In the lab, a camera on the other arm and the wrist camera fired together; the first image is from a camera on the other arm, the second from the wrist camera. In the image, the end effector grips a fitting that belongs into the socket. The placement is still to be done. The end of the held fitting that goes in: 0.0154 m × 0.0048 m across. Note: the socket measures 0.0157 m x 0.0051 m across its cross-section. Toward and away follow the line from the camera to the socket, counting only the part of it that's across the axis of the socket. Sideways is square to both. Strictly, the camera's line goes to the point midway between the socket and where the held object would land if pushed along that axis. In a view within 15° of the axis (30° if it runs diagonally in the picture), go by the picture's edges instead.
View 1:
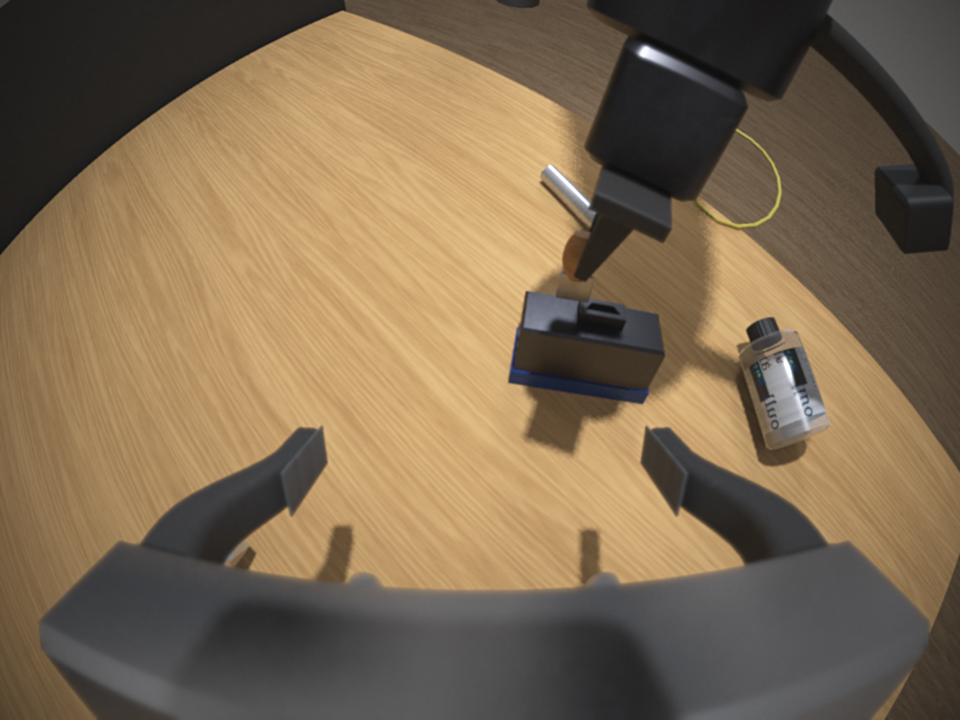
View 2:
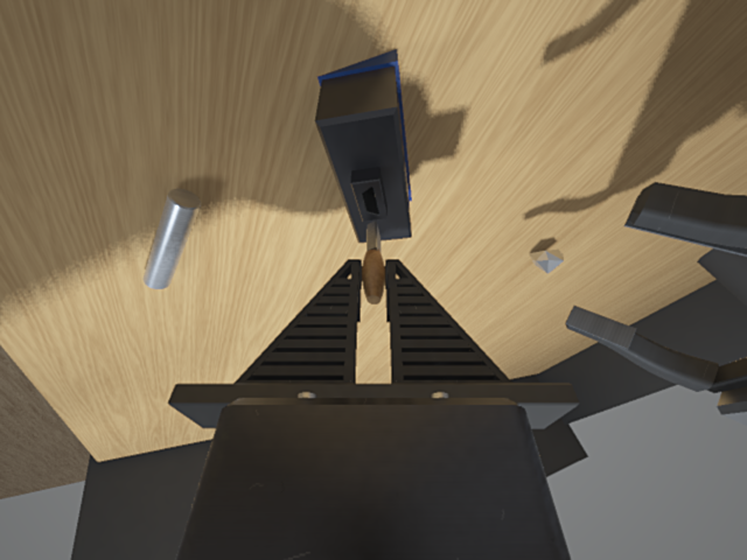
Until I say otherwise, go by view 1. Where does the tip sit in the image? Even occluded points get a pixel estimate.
[572, 297]

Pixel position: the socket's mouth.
[603, 308]

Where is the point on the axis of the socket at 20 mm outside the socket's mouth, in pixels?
[614, 274]

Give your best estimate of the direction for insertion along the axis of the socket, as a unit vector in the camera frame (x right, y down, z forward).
[-0.06, 0.64, 0.76]

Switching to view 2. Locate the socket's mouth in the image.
[370, 202]

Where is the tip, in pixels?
[373, 231]

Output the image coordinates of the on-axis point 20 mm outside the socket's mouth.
[369, 240]

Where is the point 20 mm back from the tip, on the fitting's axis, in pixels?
[373, 269]

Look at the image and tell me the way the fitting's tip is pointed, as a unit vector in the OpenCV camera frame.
[0.00, -0.88, 0.48]

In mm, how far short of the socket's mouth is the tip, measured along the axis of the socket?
2 mm

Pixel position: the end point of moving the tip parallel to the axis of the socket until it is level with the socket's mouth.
[373, 227]

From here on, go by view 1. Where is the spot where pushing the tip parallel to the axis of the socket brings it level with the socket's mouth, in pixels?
[571, 300]

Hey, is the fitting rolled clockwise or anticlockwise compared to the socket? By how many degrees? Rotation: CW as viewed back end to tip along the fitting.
2° clockwise

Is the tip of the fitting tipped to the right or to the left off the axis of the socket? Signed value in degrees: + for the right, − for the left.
2

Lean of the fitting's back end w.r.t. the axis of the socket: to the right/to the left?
left
